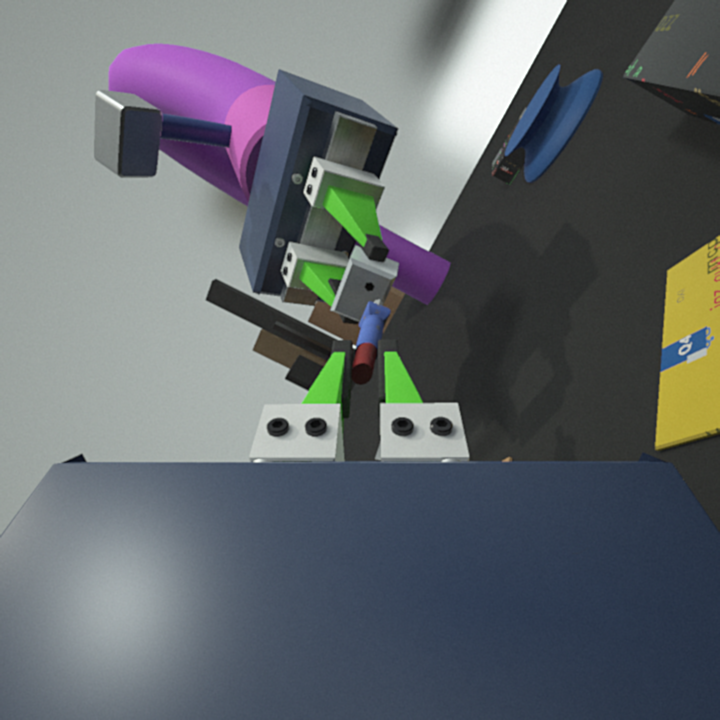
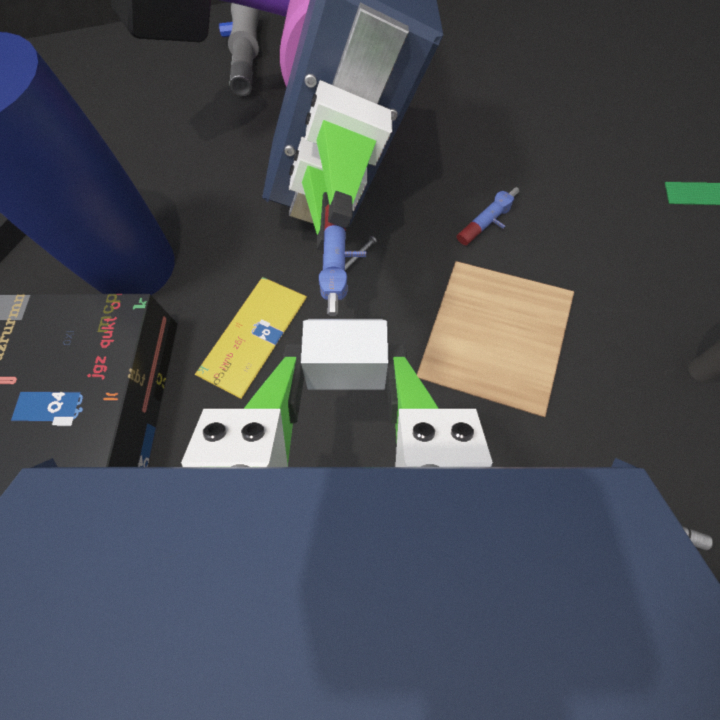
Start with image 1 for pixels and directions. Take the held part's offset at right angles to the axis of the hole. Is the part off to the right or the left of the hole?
It's off to the right.
